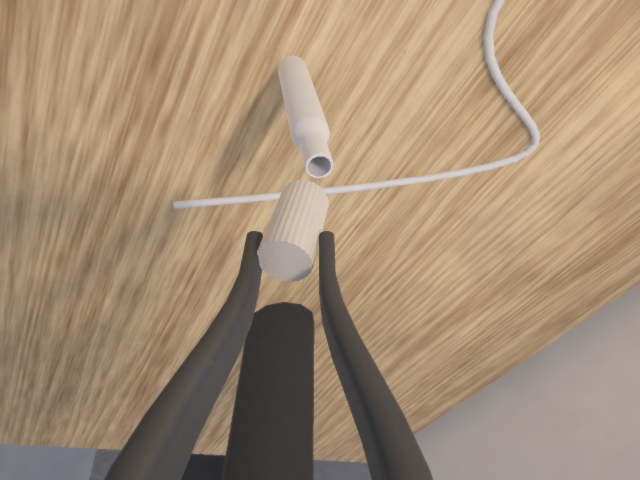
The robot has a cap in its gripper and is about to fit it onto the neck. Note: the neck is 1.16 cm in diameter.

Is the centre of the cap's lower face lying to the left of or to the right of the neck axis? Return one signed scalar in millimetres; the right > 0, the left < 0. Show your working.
Leading end at [304, 200], neck at [319, 166]
Gap along the axis ≈ 25.4 mm
Pushed straight on, it lands at [297, 162]
Its miss has a component of 20.7 px to the left
Scale that way ≈ 2.49 px/mm
Offset = 20.7 / 2.49 = 8.3 mm
Answer: -8.3
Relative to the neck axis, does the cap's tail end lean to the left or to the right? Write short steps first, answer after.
Leading end at [304, 200]
30 mm back along its center line: [284, 260]
If it were straight, that would be at [317, 260]
The difference has a component of 31.1 px to the left
At about 3.38 px/mm, that's 31.1 / 3.38 = 9.2 mm
Its tail end leans asin(9.2 / 30) = 18° that way, so its leading end points to the right
Answer: Left
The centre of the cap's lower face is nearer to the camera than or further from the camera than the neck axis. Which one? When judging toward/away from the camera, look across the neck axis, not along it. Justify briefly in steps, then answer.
Leading end at [304, 200], neck at [319, 166]
Gap along the axis ≈ 25.4 mm
Pushed straight on, it lands at [297, 162]
Its miss has a component of 9.6 px nearer to the camera
Scale that way ≈ 2.15 px/mm
Offset = 9.6 / 2.15 = 4.5 mm
Answer: Nearer
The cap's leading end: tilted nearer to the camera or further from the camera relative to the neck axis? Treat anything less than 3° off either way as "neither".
Further
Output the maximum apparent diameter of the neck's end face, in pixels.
29 px
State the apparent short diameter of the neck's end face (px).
24 px
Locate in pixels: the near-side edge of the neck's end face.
[316, 154]
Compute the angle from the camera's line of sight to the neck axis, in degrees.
33°
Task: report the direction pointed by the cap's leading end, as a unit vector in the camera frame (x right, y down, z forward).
[0.17, -0.66, 0.73]
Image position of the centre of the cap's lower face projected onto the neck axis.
[329, 204]
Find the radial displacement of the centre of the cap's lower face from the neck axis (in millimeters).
9.4 mm
